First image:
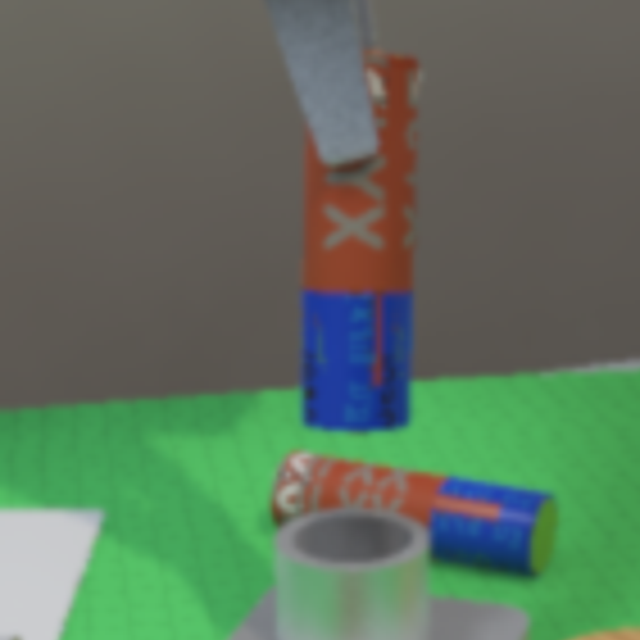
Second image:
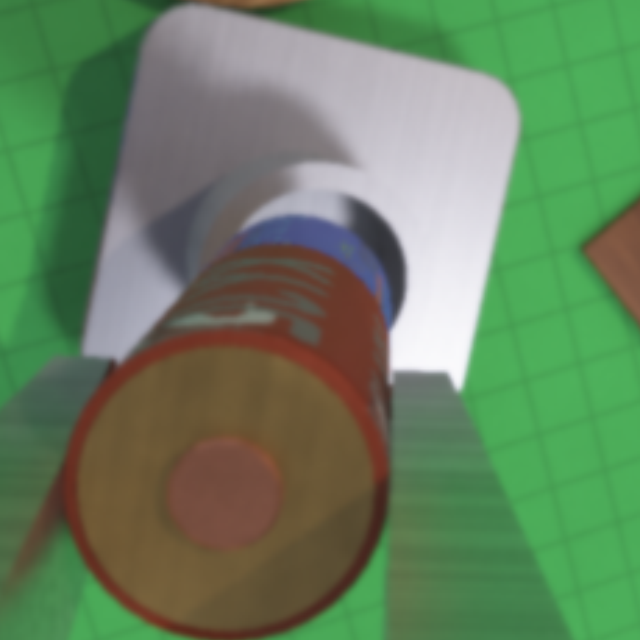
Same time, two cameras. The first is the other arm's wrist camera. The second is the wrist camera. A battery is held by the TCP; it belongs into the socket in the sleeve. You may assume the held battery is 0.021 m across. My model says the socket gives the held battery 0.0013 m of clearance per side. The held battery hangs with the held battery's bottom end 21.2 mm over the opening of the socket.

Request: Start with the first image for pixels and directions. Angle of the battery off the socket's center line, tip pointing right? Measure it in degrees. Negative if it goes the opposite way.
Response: -1.0

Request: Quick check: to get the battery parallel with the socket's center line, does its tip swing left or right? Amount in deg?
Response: 1.0° right

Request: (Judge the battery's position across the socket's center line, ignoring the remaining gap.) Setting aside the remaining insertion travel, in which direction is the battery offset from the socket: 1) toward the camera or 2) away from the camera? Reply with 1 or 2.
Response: 2

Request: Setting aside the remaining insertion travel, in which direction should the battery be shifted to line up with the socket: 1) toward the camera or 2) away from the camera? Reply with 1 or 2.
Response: 1

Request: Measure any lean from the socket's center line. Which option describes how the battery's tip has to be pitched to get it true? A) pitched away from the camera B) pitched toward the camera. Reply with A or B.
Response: A

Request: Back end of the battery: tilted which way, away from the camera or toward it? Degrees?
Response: Away from the camera, 11.2°

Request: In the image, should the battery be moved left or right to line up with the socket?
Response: Left
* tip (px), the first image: [355, 425]
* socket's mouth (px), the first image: [352, 538]
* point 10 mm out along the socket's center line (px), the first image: [351, 490]
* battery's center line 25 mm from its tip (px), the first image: [357, 294]
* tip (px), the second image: [296, 306]
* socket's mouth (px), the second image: [317, 281]
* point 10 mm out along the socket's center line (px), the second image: [329, 293]
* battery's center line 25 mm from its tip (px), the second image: [279, 351]
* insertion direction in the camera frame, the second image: [-0.25, -0.15, 0.96]
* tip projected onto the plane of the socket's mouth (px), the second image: [274, 279]
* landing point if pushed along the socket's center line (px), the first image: [356, 527]

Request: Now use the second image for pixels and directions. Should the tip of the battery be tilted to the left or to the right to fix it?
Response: The tip should be tilted to the left.

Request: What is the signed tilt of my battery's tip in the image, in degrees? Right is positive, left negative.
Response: 11.2°
